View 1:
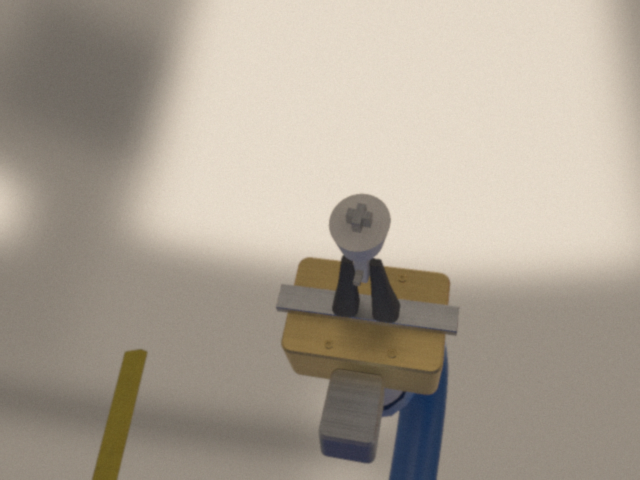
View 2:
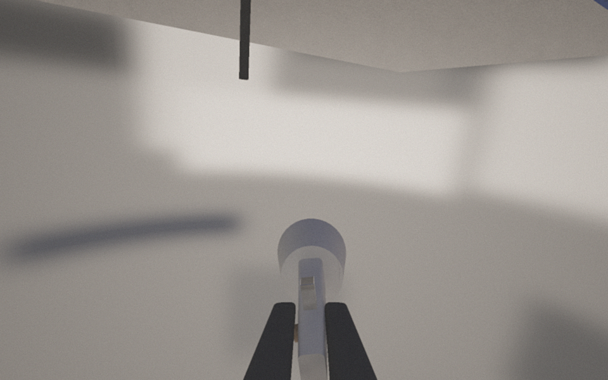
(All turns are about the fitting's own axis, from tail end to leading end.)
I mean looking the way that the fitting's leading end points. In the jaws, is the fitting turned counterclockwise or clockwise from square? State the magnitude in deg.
counterclockwise, 6°
